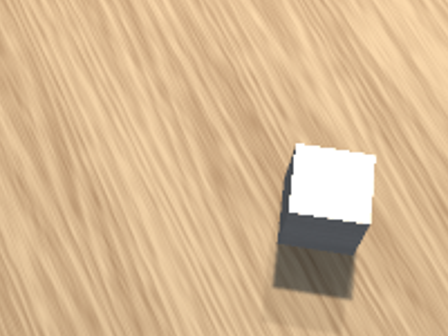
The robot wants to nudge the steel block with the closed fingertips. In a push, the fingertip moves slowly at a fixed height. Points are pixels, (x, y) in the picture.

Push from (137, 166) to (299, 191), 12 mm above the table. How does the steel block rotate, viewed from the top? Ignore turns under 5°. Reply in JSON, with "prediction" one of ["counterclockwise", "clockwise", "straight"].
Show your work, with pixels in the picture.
In the picture, it goes mostly right.
The center of mass is at (325, 200). Projected to the push's height, it's at (327, 195).
The push's line passes through the center of mass.
Pushing right, through the center of mass, slides it with almost no turn.
Answer: {"prediction": "straight"}
